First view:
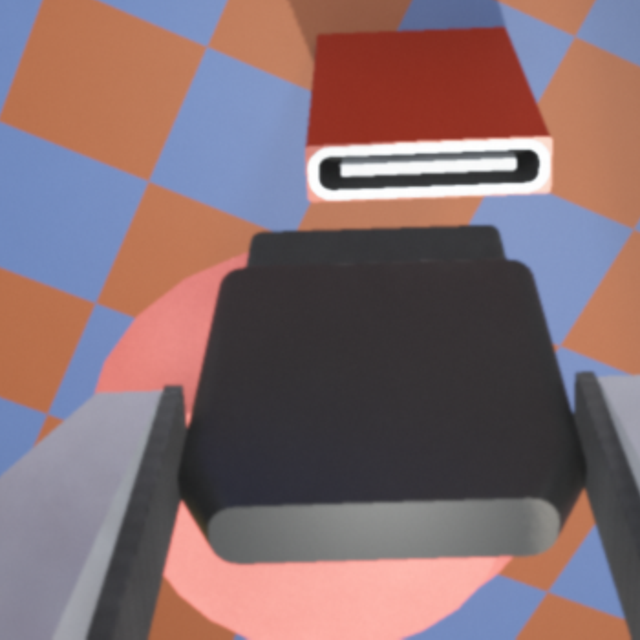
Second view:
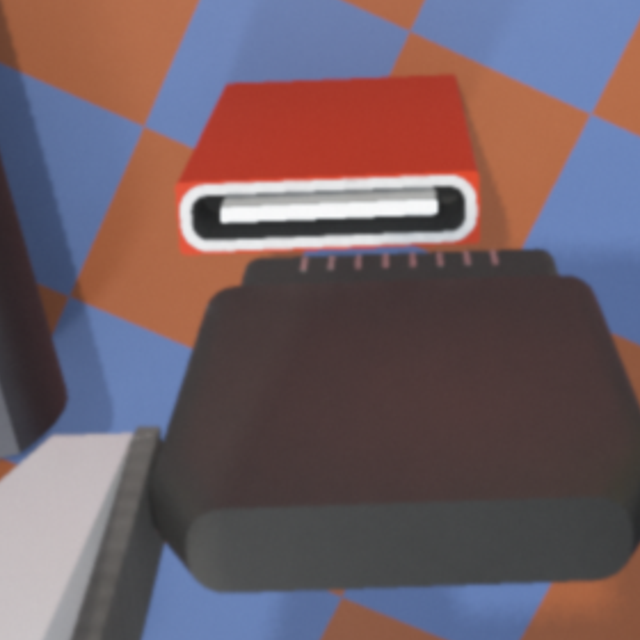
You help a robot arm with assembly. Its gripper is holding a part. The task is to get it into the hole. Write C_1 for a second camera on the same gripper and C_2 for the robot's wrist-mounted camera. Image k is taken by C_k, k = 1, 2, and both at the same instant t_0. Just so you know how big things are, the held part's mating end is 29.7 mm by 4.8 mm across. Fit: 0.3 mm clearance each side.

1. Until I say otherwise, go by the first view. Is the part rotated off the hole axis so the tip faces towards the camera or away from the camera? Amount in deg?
0 deg
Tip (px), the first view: (375, 244)
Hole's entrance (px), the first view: (429, 169)
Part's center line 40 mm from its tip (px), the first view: (382, 477)
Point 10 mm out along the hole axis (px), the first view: (433, 203)
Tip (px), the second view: (399, 275)
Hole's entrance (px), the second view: (328, 213)
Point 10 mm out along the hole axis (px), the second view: (324, 244)
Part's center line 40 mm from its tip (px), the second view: (407, 493)
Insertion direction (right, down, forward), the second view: [-0.01, -0.23, 0.97]
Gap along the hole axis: 20 mm
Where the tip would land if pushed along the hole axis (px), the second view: (397, 209)
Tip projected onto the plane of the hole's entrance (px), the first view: (373, 172)
